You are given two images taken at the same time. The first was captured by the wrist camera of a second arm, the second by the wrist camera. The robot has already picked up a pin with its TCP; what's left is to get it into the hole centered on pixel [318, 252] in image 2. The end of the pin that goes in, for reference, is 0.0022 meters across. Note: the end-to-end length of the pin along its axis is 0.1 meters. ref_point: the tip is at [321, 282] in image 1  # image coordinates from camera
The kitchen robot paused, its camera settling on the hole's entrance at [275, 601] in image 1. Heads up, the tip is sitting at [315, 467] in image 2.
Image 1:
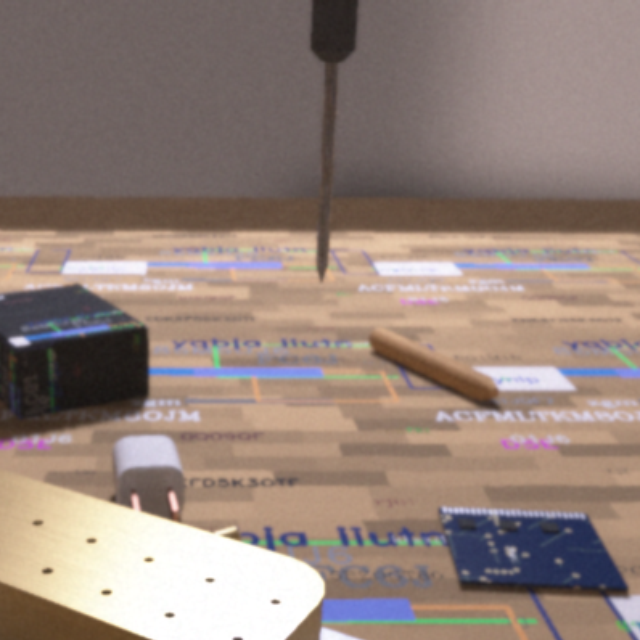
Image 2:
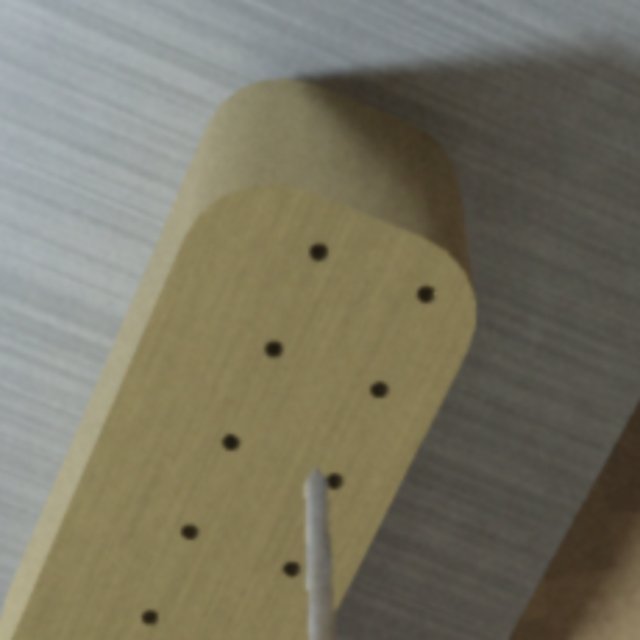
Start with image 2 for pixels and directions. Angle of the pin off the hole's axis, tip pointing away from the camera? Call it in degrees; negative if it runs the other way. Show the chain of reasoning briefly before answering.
If it were straight, the pin would be seen about 30° from end-on
It's seen about 30° from end-on
Its back end leans 30 - 30 = 0°
=> 0

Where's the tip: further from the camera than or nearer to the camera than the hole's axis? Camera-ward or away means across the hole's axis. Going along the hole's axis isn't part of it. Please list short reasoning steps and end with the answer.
Image 2: tip at [315, 467], hole at [318, 252]
Image 1: tip at [321, 282], hole at [275, 601]
Let g be the gap along the axis, d the offset away from image 2's camera, and s the offset to the right in image 2
s ≈ 0.5 mm
In image 2 it looks 21.1 mm out along the axis: 0.4 g + 0.92 d = 21.1
In image 1 it looks 55.6 mm out along the axis: 0.84 g + 0.05 d - 0.53 s = 55.6
Solving: g = 66.9 mm, d = -6.1 mm
=> Nearer

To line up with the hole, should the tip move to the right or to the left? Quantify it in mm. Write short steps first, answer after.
Tip at [315, 467], hole at [318, 252]
Gap along the axis ≈ 66.6 mm
Pushed straight in, it lands at [324, 211]
Its miss has a component of 4.1 px to the right
Scale that way ≈ 7.72 px/mm
Offset = 4.1 / 7.72 = 0.5 mm
=> Left, 0.5 mm

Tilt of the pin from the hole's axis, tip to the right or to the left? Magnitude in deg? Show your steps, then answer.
Tip at [315, 467]
20 mm back along its center line: [320, 580]
If it were straight, that would be at [312, 579]
The difference has a component of 8.3 px to the right
At about 11.27 px/mm, that's 8.3 / 11.27 = 0.7 mm
Its back end leans asin(0.7 / 20) = 2° that way, so its tip points to the left
=> Left, 2°

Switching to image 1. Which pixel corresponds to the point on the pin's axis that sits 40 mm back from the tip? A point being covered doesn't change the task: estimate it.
[333, 45]

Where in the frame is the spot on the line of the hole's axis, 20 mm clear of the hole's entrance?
[279, 513]

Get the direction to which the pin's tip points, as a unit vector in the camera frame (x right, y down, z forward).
[0.00, 0.92, 0.39]

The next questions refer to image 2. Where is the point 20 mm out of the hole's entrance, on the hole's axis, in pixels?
[316, 317]

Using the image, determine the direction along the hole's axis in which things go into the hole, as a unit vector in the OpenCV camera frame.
[0.00, -0.40, 0.92]

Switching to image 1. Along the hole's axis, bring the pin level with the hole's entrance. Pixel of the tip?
[304, 606]
